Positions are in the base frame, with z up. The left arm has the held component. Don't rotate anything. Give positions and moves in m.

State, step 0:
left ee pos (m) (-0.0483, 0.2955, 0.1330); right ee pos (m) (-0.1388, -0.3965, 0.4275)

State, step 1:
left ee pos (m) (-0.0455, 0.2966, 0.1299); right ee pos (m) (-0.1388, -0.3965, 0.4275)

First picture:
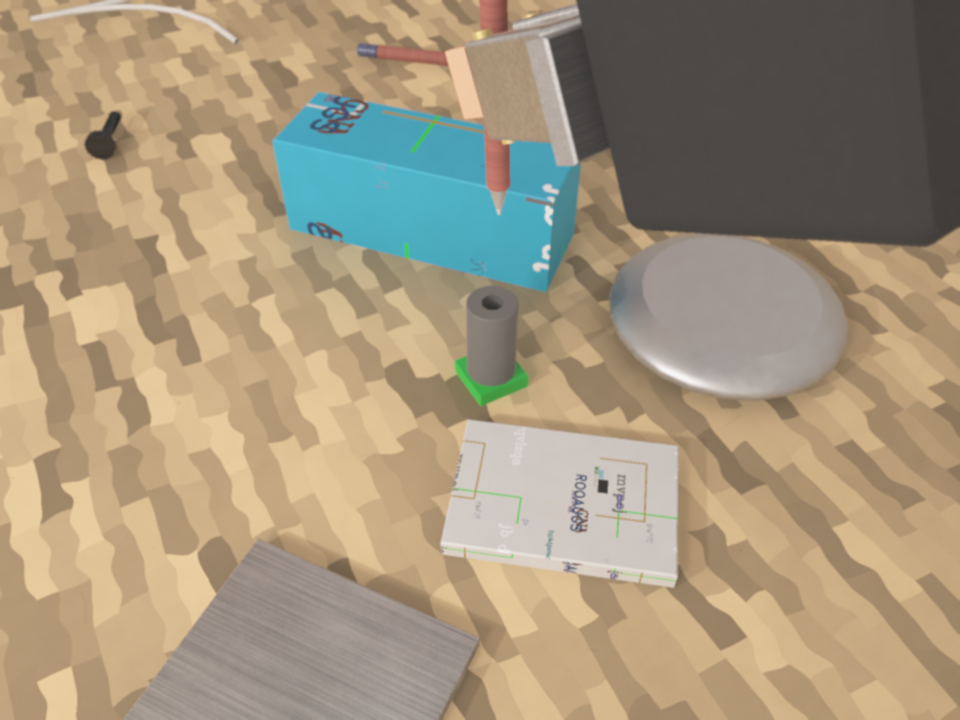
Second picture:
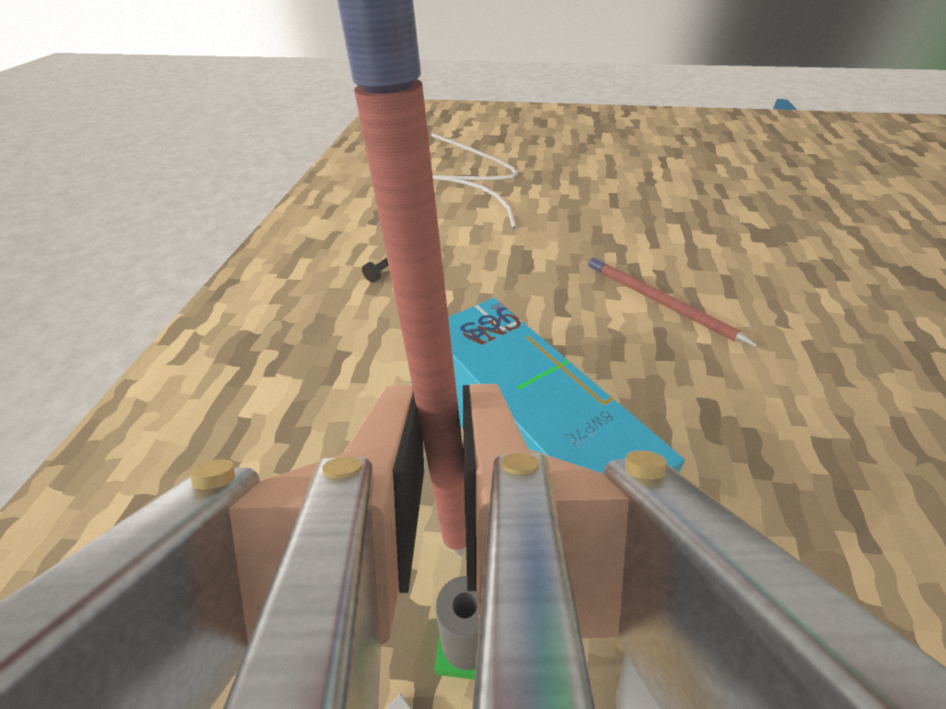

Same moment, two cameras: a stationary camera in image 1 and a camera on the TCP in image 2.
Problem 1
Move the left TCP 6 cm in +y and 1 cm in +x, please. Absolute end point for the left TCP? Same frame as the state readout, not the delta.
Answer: (-0.0355, 0.3566, 0.1299)
